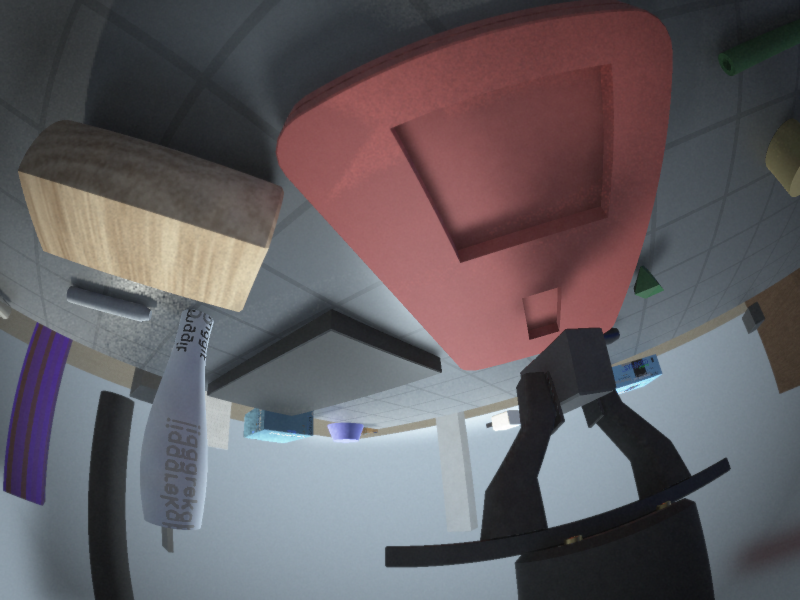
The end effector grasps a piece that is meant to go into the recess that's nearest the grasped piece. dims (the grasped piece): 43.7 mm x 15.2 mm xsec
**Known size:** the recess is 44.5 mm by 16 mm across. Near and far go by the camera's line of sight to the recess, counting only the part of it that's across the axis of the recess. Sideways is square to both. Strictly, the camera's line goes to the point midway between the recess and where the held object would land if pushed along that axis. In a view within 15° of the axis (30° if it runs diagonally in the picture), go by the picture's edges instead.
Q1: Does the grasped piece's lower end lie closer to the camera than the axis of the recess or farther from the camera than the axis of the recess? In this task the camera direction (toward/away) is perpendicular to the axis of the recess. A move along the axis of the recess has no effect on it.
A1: closer
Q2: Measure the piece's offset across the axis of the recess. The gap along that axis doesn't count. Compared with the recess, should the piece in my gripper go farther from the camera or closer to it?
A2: It should go farther from the camera.
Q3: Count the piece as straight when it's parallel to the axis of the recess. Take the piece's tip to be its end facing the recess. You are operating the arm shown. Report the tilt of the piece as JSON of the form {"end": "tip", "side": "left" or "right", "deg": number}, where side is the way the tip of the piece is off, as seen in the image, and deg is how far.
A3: {"end": "tip", "side": "right", "deg": 4.0}
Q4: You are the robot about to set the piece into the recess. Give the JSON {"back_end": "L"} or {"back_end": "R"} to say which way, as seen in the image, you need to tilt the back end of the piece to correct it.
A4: {"back_end": "R"}
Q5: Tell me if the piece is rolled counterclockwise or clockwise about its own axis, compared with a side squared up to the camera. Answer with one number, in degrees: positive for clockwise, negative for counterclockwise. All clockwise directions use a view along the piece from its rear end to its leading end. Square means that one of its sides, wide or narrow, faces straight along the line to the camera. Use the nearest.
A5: +30.3
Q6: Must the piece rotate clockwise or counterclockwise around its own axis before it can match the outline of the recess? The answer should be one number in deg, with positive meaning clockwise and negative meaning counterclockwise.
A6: -25.0
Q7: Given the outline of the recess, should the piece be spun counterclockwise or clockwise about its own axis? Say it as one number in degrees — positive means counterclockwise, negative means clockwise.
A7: +25.0
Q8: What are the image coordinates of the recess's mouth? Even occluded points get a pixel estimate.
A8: (543, 317)
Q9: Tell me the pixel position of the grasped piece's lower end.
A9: (556, 351)
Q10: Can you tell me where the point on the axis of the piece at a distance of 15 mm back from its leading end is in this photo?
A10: (563, 389)
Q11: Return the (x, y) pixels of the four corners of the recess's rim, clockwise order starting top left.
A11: (522, 298), (561, 286), (559, 331), (529, 340)
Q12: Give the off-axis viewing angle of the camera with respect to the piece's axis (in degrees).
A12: 72.4
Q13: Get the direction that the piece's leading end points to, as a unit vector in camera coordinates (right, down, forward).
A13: [-0.01, -0.86, 0.51]
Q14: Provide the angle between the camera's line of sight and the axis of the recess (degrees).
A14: 66.2
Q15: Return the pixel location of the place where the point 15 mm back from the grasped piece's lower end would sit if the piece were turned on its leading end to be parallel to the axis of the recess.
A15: (566, 388)
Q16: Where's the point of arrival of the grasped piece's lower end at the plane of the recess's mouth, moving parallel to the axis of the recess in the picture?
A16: (543, 308)
